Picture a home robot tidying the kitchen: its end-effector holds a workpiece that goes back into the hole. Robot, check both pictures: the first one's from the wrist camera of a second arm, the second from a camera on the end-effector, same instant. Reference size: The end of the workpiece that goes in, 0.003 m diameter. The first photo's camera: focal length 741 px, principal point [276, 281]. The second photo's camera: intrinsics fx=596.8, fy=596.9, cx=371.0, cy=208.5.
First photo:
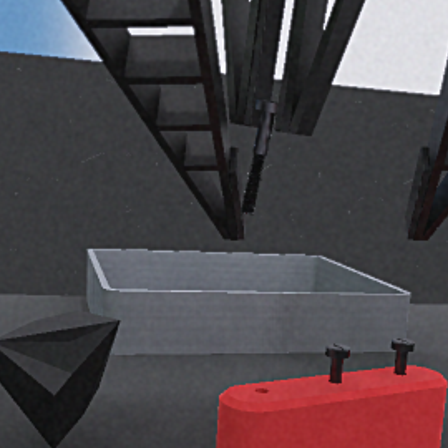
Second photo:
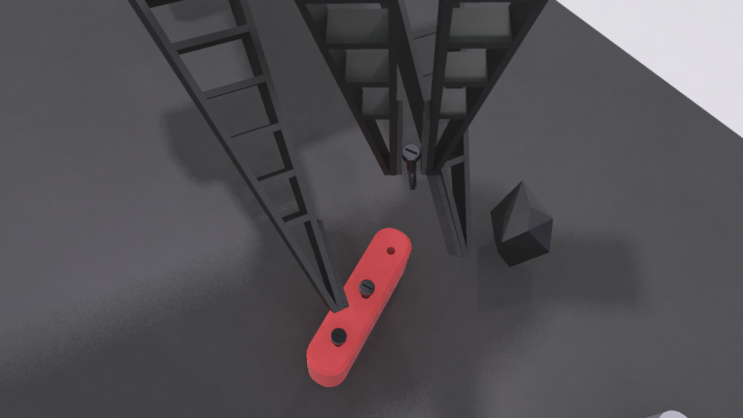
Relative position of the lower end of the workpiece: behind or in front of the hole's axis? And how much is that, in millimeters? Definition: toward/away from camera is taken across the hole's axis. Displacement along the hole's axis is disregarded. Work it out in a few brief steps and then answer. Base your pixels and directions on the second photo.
The second photo: lower end at [412, 186], hole at [391, 250]
The first photo: lower end at [246, 213], hole at [262, 390]
Let g be the gap along the axis, d the offset away from the second photo's camera, and s the offset to the right in the second photo
s ≈ 1.6 mm
In the second photo it looks 22.0 mm out along the axis: 0.41 g + 0.91 d - 0.01 s = 22.0
In the first photo it looks 36.0 mm out along the axis: 0.95 g - 0.22 d + 0.21 s = 36.0
Solving: g = 39.1 mm, d = 6.6 mm
Final answer: behind, 6.6 mm

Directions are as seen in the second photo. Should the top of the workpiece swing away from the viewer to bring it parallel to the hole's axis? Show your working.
Lower end at [412, 186]
20 mm back along its center line: [411, 156]
If it were straight, that would be at [420, 153]
The difference has a component of 4.5 px toward the viewer
At about 2.82 px/mm, that's 4.5 / 2.82 = 1.6 mm
Its top leans asin(1.6 / 20) = 5° that way, so its lower end points away from the viewer
Final answer: yes

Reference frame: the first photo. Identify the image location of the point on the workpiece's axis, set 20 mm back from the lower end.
[267, 116]

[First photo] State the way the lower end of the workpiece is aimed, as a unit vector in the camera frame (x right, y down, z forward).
[-0.22, 0.96, 0.19]

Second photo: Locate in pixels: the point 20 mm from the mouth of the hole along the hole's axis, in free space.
[396, 228]

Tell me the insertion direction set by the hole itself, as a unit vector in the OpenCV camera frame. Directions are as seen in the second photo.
[-0.07, 0.46, 0.89]

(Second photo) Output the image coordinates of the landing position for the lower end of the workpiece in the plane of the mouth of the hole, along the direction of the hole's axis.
[398, 236]

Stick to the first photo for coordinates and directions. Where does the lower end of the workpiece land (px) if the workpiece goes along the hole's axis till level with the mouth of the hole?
[235, 394]

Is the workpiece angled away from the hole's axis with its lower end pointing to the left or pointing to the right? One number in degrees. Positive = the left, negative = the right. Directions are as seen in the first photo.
8

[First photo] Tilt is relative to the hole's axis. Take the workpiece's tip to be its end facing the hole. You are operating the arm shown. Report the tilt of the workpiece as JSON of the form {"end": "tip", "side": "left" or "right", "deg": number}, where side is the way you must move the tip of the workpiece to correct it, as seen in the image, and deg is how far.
{"end": "tip", "side": "right", "deg": 8}
